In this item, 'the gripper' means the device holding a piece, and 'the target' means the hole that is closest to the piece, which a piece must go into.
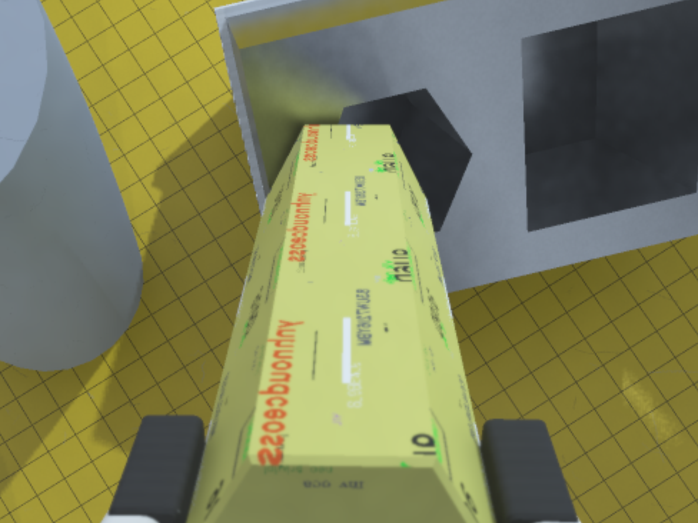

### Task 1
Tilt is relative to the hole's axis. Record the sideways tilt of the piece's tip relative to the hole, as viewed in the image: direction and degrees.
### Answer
Right, 10°

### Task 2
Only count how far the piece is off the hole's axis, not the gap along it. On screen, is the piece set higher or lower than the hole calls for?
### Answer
lower

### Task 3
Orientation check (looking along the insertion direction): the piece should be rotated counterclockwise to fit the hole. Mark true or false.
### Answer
True

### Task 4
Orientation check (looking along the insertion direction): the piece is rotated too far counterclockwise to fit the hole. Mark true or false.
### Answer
False

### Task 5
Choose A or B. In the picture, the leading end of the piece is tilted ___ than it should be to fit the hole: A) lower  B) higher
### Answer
B

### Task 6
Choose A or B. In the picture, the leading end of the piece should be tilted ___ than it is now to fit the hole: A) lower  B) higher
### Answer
A

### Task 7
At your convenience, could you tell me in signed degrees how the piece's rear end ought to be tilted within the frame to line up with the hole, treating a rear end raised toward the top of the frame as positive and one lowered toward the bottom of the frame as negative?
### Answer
+3°

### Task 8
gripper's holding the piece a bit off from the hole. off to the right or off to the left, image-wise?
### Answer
to the left

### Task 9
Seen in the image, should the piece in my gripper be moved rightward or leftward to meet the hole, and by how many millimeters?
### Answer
Rightward, 13 mm
